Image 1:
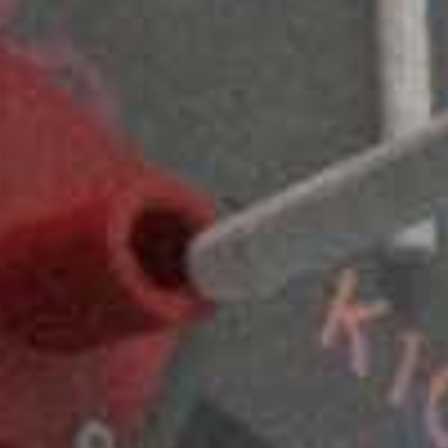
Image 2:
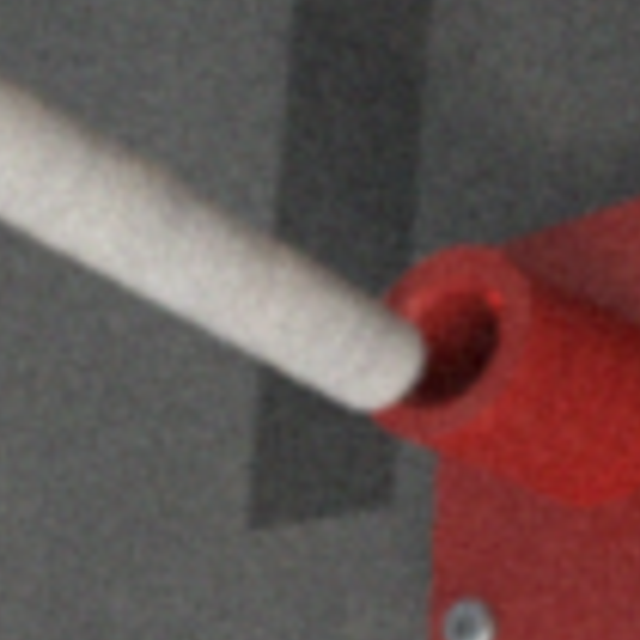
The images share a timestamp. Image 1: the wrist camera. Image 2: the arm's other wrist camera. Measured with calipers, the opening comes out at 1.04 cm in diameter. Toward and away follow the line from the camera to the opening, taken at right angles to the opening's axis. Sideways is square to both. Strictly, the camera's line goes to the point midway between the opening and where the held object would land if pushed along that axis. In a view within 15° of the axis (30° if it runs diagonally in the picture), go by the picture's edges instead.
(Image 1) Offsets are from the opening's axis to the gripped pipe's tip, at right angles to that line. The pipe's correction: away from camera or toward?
Toward the camera.
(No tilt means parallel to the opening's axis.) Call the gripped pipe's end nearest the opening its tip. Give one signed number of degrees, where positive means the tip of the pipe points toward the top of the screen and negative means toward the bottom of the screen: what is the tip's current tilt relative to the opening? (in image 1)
-5.7
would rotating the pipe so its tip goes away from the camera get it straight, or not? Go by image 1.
no
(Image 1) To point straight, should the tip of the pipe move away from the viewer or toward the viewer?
toward
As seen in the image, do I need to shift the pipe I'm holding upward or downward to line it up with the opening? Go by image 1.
upward
